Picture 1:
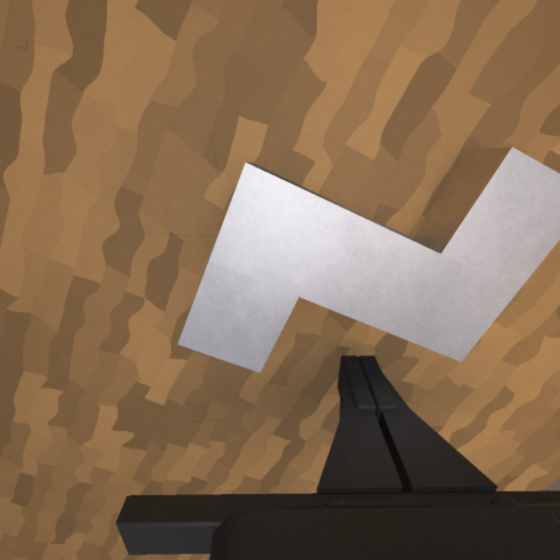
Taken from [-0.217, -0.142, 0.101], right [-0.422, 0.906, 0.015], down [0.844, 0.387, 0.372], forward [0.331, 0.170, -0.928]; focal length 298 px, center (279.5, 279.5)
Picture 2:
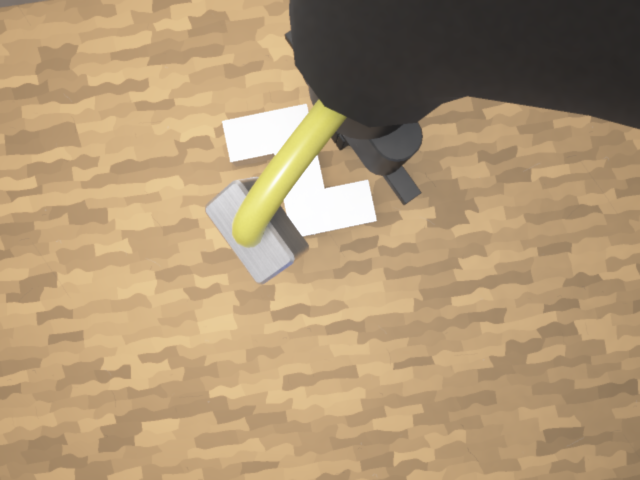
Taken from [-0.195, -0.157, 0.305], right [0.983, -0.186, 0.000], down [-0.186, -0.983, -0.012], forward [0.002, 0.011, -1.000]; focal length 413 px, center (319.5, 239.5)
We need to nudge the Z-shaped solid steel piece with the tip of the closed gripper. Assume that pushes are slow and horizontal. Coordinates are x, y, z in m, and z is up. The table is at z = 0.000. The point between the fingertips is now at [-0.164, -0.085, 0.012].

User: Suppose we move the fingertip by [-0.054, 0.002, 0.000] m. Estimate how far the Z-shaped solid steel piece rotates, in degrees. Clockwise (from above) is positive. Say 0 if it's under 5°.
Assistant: -39

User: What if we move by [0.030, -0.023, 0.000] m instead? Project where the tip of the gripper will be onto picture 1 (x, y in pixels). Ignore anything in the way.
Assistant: [264, 409]

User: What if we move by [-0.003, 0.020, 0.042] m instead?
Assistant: [475, 503]
